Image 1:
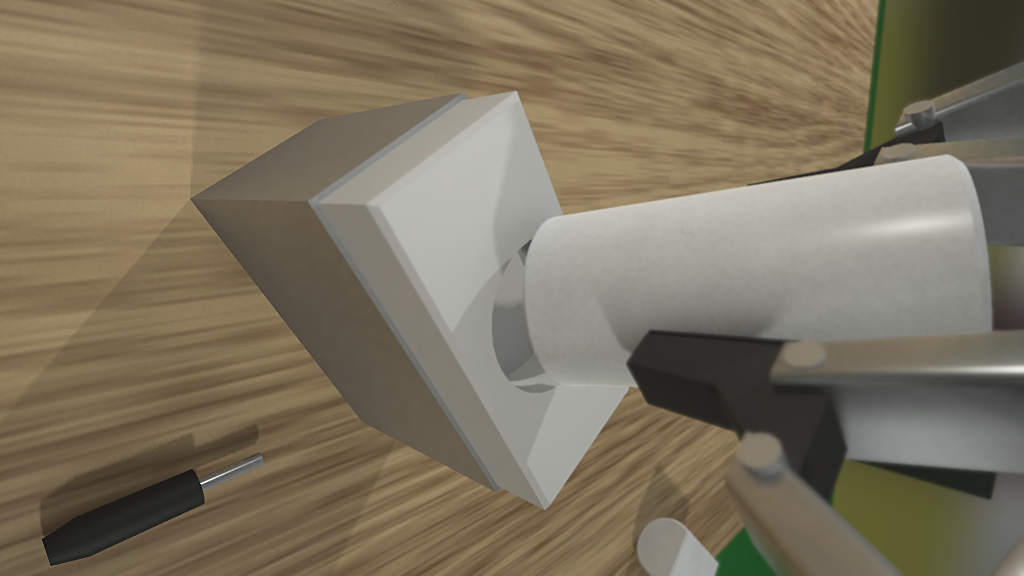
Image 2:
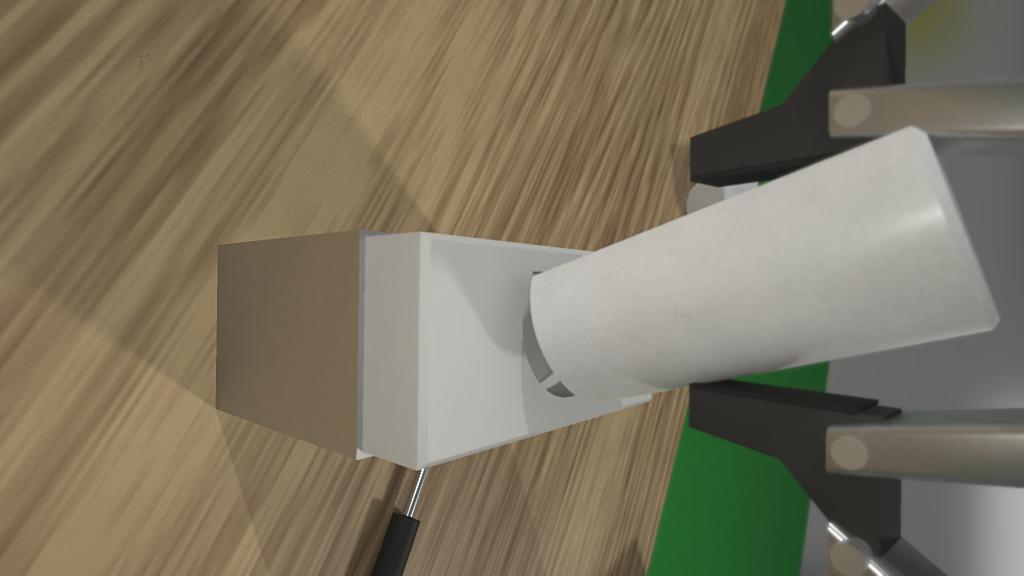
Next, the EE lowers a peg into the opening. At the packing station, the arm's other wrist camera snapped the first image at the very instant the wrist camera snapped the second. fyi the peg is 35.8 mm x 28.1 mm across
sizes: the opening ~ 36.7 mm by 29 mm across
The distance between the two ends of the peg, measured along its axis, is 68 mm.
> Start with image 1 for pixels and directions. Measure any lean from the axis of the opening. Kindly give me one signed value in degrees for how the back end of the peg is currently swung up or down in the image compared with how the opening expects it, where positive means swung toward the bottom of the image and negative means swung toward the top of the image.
-13°

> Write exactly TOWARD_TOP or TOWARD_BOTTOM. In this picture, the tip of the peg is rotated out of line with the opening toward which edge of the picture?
TOWARD_BOTTOM

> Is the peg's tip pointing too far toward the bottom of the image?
Yes

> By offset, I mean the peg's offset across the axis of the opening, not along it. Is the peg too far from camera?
No

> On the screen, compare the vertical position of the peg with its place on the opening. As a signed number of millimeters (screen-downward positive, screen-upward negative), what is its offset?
-3 mm

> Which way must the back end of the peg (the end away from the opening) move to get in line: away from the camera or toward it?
Toward it

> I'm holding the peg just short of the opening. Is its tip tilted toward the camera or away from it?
Toward the camera.

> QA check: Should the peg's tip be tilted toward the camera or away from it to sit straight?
The tip should be tilted 11° away from the camera.
